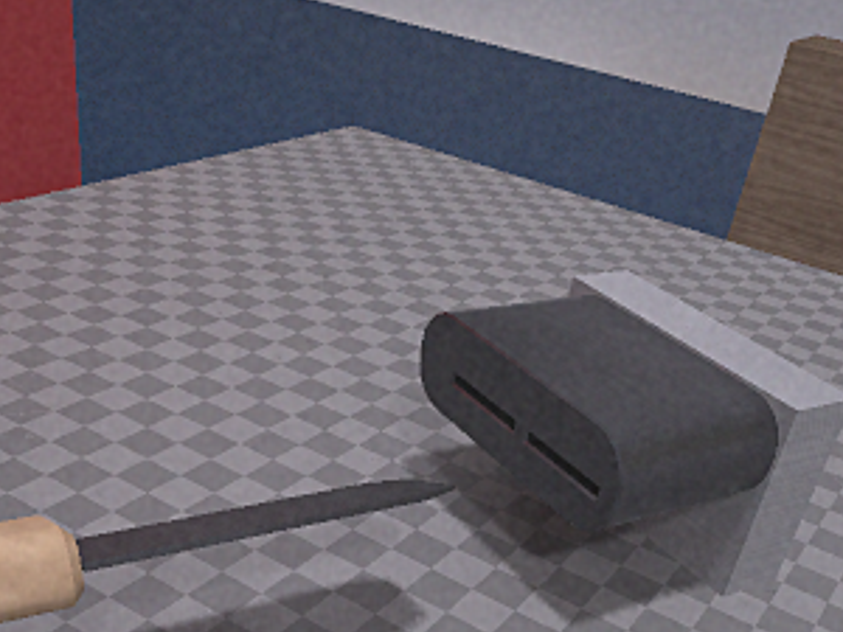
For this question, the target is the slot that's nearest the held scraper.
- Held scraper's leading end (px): (432, 483)
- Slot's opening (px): (559, 464)
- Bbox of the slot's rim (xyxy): [524, 432, 597, 498]
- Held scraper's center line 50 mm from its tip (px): (196, 531)
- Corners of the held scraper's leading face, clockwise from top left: (411, 478), (455, 485), (455, 489), (411, 482)
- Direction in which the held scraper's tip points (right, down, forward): [0.86, -0.21, 0.47]
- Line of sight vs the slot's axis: 51°
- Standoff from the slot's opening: 29 mm
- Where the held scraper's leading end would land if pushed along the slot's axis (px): (544, 459)
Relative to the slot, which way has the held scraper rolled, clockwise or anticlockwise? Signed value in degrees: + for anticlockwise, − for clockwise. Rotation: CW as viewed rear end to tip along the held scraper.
26
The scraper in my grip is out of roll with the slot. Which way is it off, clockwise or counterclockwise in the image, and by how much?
Counterclockwise, by 26°.
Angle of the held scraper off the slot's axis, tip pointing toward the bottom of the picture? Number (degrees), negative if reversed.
1
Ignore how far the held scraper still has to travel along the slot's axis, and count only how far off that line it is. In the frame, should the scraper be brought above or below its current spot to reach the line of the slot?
Below
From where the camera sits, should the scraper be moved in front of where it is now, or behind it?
in front
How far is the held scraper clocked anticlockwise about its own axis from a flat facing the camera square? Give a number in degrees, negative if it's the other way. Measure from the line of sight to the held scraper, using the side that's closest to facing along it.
-11
